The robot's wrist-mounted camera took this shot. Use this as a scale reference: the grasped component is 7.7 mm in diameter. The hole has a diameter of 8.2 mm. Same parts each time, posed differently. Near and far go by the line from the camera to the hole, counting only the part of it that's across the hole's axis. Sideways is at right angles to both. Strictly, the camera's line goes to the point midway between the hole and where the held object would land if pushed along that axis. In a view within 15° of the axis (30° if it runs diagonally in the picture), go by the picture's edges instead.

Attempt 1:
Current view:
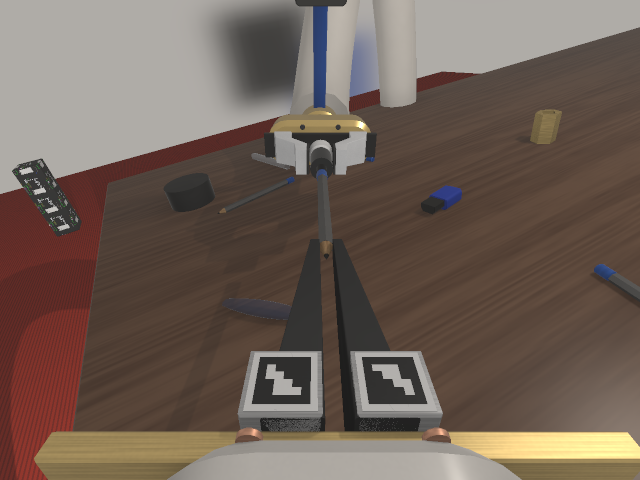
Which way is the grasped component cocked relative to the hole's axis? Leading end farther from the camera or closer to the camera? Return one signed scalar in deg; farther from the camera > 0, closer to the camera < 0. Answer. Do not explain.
0
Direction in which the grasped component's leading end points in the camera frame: [0.00, -0.49, 0.87]

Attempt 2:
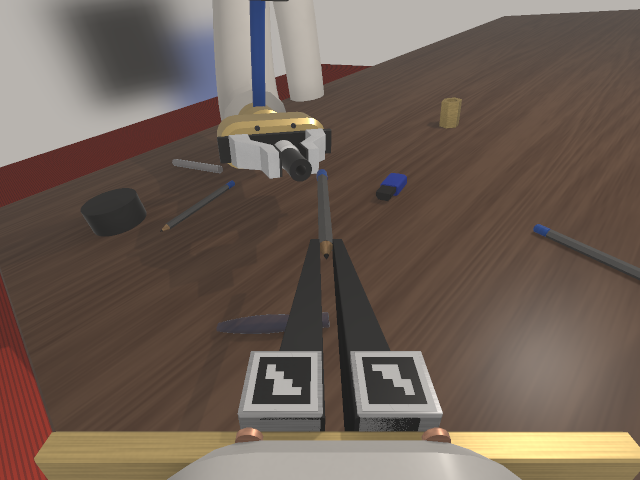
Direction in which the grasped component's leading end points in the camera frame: [0.00, -0.49, 0.87]

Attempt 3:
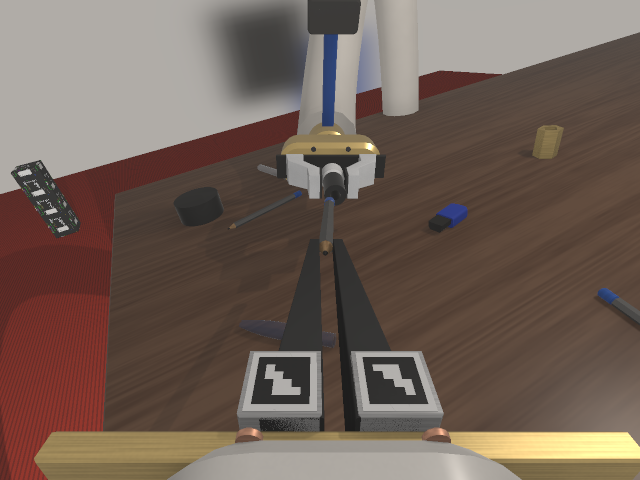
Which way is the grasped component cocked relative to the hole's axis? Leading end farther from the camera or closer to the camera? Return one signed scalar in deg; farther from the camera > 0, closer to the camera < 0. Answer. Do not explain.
12
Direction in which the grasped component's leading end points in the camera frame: [0.06, -0.31, 0.95]

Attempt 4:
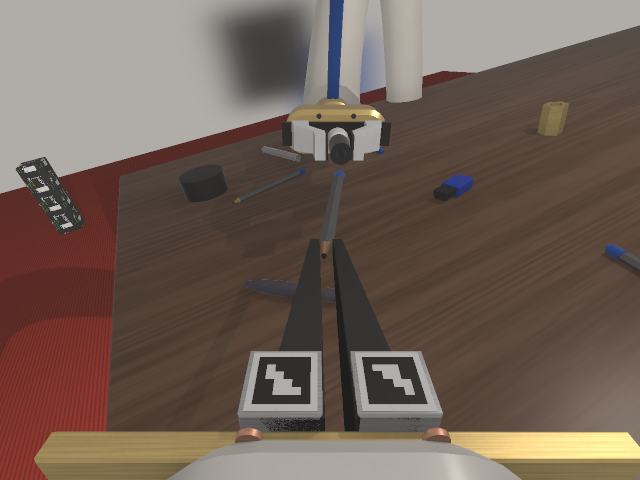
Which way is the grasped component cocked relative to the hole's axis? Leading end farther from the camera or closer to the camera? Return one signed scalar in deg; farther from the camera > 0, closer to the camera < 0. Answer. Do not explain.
2
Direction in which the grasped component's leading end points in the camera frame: [0.12, -0.48, 0.87]

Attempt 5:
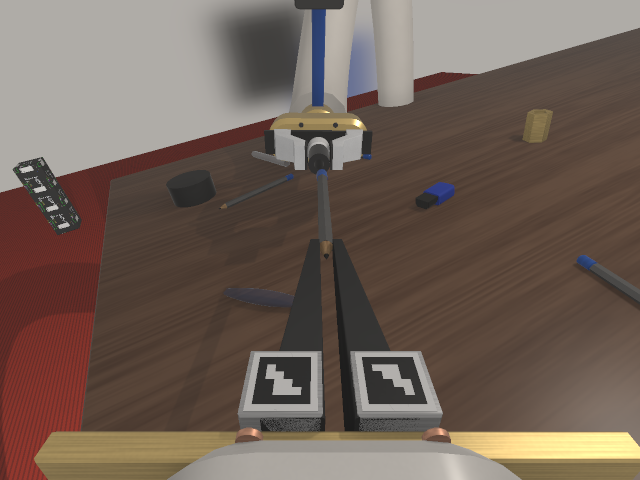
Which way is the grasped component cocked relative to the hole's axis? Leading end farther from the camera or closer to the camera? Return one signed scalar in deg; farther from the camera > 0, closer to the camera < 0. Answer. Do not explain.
0
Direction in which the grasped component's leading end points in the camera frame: [0.00, -0.49, 0.87]

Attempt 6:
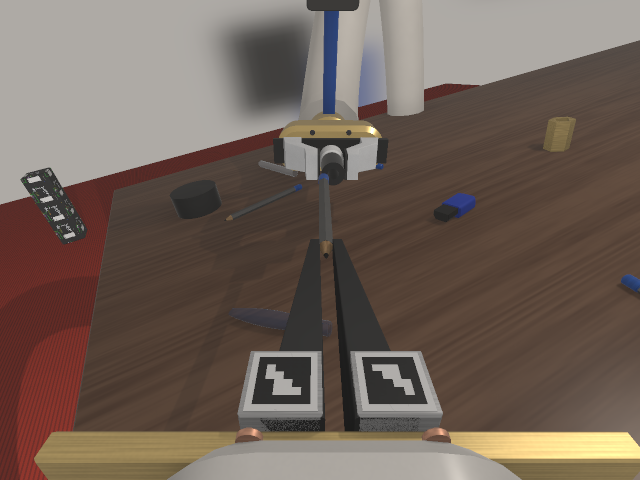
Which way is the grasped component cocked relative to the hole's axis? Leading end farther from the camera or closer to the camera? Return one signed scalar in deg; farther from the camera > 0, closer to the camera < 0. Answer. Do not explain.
0
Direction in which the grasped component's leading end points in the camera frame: [0.01, -0.46, 0.89]

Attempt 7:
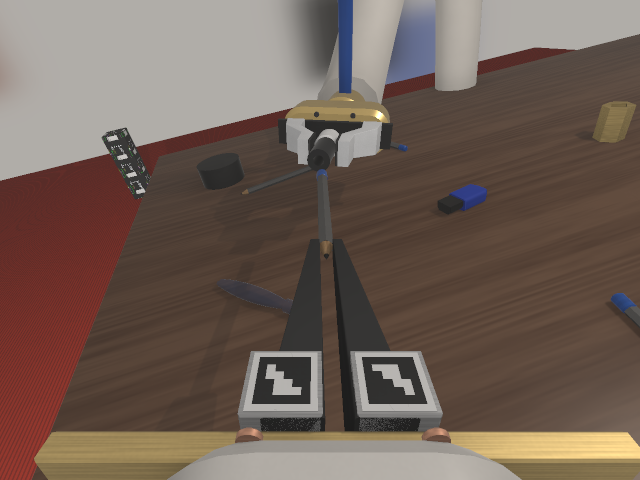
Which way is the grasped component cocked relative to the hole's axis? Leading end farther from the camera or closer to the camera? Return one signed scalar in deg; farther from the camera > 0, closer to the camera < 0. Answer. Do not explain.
8
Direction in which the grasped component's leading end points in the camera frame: [0.00, -0.49, 0.87]

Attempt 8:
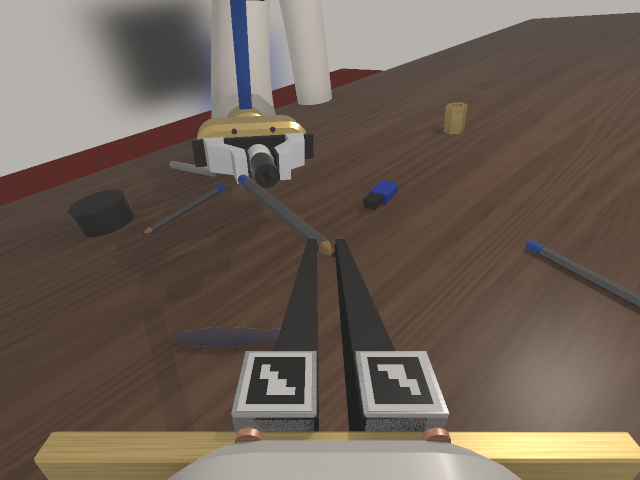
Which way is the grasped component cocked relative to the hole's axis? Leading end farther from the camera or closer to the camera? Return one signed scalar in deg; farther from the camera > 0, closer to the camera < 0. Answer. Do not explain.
-4
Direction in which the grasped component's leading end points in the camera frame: [-0.52, -0.43, 0.74]
